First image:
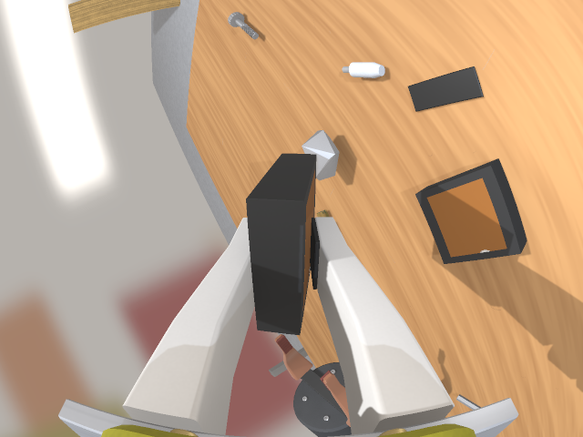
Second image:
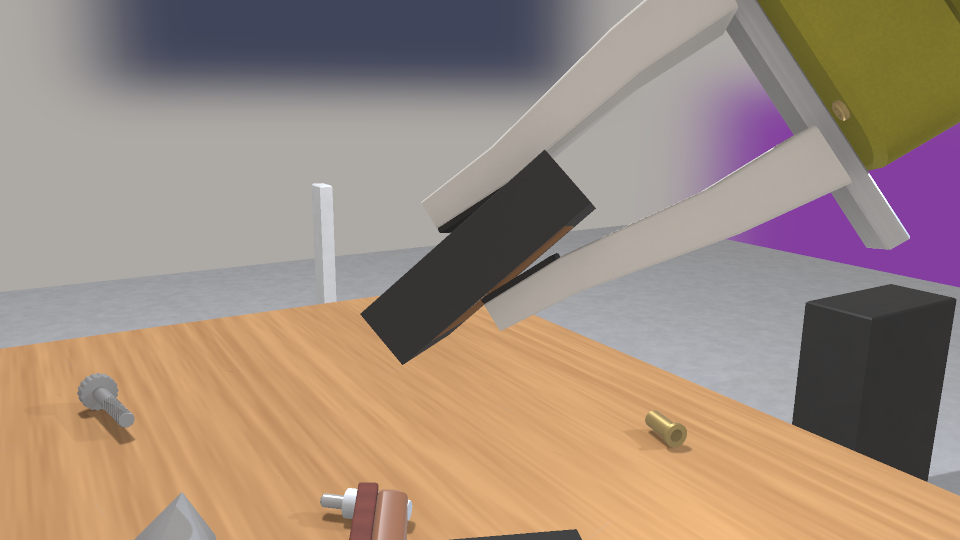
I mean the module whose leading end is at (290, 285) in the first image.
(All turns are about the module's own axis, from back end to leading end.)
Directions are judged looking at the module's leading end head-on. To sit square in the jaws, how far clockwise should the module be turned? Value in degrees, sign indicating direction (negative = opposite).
9

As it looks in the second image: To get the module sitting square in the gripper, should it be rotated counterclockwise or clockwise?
Clockwise

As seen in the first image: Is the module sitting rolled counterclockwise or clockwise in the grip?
Clockwise

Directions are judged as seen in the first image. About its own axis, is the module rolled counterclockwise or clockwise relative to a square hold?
Clockwise
